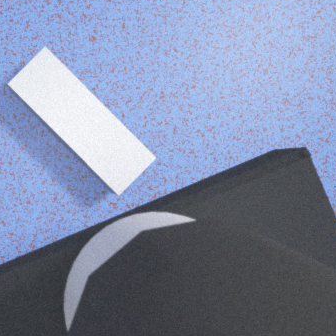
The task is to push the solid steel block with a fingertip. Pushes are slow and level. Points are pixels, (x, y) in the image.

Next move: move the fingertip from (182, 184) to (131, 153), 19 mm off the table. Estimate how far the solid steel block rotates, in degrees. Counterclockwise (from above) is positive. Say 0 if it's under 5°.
0

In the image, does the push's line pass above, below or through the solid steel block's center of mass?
Through it

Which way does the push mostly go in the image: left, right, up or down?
left
